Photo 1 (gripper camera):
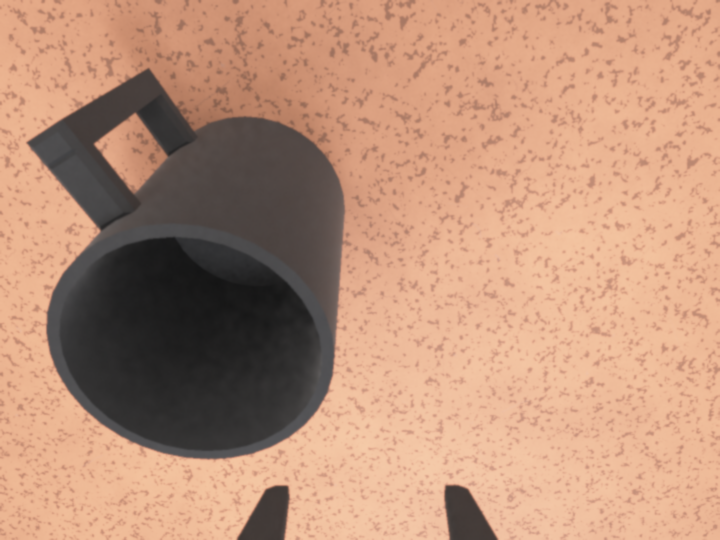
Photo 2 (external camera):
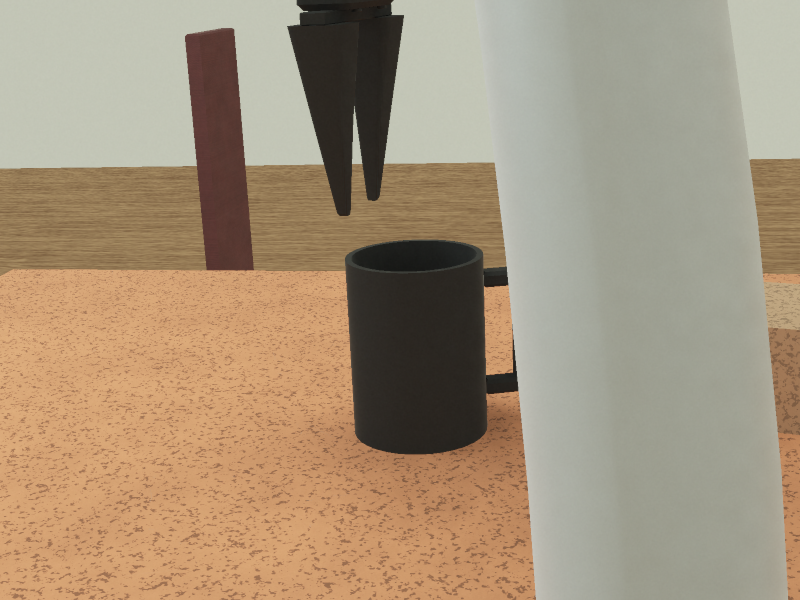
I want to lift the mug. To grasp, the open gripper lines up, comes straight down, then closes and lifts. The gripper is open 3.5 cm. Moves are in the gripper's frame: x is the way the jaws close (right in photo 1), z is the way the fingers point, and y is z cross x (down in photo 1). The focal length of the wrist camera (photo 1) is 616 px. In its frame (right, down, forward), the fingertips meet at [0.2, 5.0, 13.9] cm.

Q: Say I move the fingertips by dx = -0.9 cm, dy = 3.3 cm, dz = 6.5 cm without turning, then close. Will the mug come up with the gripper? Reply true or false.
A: false
